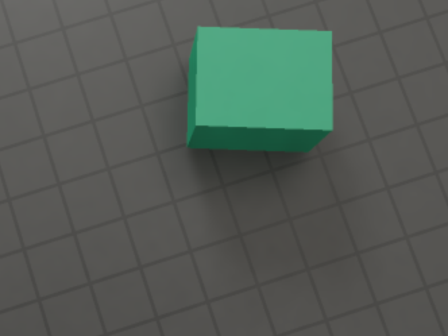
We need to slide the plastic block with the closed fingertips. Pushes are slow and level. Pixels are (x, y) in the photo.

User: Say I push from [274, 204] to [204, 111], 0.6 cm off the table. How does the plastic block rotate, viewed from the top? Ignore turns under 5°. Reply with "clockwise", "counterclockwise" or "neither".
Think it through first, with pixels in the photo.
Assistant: In the photo, it goes mostly up.
The center of mass is at [255, 92]. Projected to the push's height, it's at [250, 101].
The push's line passes left of the center of mass.
Pushing up, left of the center of mass, turns it clockwise.
Answer: clockwise
